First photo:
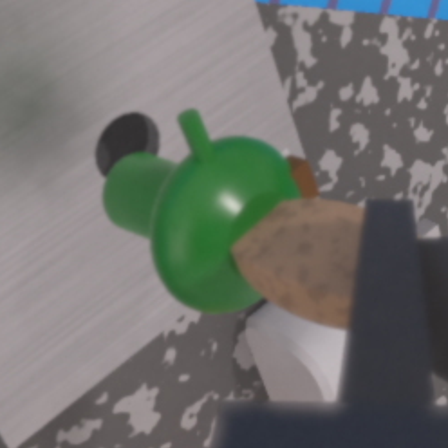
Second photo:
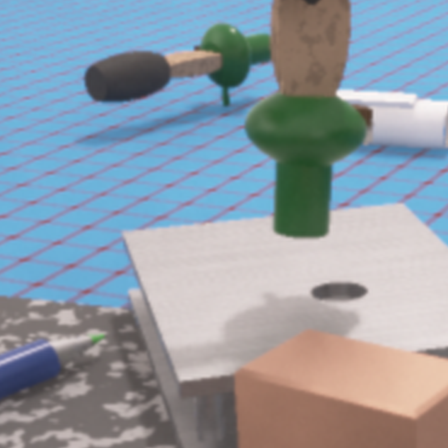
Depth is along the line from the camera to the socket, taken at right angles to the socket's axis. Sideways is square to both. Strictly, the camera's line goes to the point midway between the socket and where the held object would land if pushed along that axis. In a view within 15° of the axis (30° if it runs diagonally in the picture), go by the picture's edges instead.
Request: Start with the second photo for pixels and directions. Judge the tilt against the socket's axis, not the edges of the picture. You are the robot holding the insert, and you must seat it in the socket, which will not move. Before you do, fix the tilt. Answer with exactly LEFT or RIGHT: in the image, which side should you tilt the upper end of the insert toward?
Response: LEFT
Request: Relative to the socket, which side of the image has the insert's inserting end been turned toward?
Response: Left
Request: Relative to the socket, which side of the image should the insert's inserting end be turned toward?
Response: Right
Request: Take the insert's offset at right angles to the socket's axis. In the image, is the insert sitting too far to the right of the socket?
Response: No
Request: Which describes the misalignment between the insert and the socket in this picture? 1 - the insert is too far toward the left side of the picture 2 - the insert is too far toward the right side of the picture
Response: 1
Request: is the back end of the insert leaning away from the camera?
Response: yes
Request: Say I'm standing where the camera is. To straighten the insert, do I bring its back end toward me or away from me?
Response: Toward
